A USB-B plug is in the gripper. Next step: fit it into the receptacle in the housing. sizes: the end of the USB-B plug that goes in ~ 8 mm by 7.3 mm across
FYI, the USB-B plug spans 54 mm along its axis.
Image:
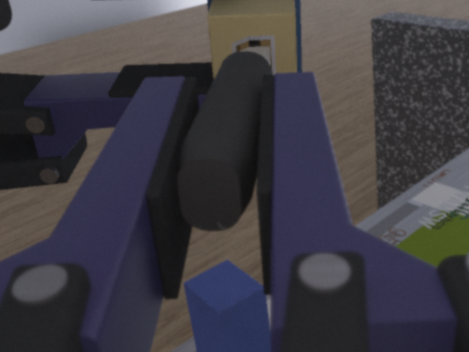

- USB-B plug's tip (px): (253, 64)
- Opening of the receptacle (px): (254, 57)
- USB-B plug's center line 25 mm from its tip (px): (238, 110)
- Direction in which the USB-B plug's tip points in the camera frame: [0.03, -0.42, 0.91]
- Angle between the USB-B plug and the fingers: 5 degrees
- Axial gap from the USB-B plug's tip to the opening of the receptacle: 5.6 mm
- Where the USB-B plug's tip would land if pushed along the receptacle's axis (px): (254, 54)

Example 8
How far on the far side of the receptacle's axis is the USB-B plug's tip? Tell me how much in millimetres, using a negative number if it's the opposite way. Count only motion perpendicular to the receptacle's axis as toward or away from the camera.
-0.8

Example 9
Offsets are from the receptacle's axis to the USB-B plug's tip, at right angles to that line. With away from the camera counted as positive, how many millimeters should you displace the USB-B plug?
0.8 mm

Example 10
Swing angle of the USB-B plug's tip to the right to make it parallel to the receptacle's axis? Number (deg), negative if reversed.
-4
